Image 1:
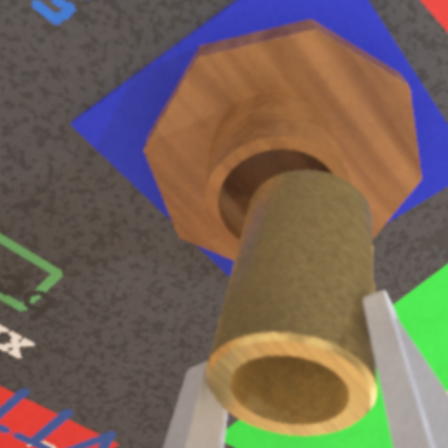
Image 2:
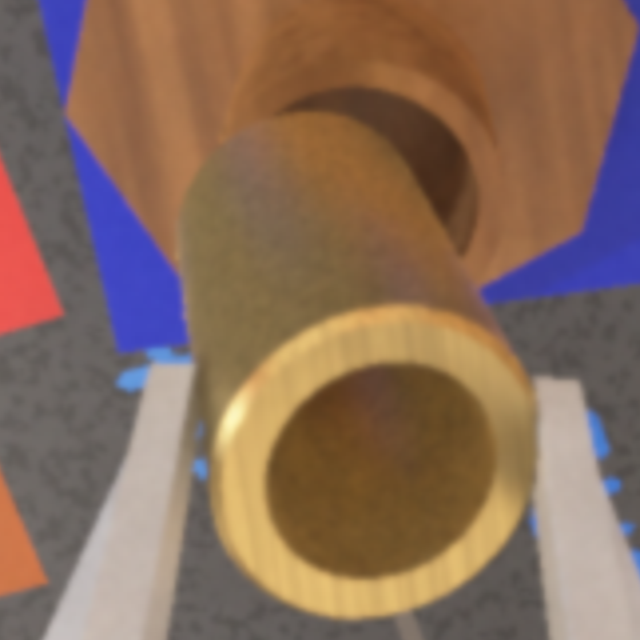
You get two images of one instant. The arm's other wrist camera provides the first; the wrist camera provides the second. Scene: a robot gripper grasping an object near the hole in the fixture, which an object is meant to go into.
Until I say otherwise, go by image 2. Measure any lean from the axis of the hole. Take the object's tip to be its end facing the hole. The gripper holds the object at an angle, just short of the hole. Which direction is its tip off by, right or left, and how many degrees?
Left, 13 degrees
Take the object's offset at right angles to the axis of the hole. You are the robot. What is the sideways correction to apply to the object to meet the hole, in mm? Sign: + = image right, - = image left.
+7 mm
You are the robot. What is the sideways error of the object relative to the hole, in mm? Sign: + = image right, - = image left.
-7 mm
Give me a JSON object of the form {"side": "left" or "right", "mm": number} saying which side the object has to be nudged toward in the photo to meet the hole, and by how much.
{"side": "right", "mm": 7}
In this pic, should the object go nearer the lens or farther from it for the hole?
Farther
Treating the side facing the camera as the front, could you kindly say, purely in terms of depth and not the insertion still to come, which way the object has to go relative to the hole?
Toward the back
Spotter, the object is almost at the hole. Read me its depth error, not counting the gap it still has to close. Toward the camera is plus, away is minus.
+1 mm
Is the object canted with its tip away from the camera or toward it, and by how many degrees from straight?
Tip away from the camera, 2°
